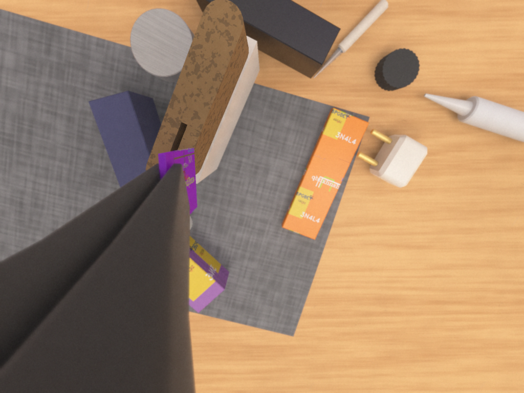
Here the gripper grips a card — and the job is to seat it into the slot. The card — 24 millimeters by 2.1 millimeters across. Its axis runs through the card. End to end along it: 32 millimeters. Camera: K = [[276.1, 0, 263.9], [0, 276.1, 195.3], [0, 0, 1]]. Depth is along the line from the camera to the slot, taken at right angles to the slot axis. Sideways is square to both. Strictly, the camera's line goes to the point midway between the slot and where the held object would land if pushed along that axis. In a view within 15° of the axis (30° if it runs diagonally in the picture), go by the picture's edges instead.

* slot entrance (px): [174, 150]
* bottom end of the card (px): [193, 178]
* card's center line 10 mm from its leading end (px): [186, 182]
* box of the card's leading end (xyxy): [188, 148, 197, 206]
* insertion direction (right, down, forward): [0.00, -0.22, 0.97]
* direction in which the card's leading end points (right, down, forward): [0.01, -0.22, 0.98]
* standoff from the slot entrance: 0.009 m
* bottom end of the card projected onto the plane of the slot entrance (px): [198, 174]
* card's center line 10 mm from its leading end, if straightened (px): [186, 182]
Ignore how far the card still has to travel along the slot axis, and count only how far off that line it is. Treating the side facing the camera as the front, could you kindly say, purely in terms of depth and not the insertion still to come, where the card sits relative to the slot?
In front of it
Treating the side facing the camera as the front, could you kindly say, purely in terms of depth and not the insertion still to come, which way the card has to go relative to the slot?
Toward the back
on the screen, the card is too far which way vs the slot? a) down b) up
a
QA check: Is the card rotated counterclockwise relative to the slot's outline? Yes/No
Yes
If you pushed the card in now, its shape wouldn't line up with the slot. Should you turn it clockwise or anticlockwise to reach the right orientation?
Turn it clockwise.
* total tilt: 0.3°
